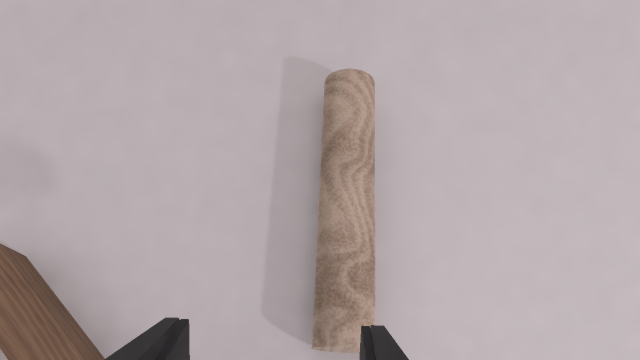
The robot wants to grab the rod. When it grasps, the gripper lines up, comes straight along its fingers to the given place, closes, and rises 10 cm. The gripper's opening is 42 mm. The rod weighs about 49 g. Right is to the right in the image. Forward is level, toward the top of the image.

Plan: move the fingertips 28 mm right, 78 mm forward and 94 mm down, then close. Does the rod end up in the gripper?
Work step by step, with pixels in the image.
Open fingertips: [308, 195] and [394, 198]
Their height above the table: 16 mm
Way in: clear.
The fingers overlap it by 19 mm from their tips.
Width at the pads: 26 mm
Once gripped, the pads press on it head-on.
Weight: about 49 g
Center of mass: [346, 201]
The pads can hold that.
Answer: Yes
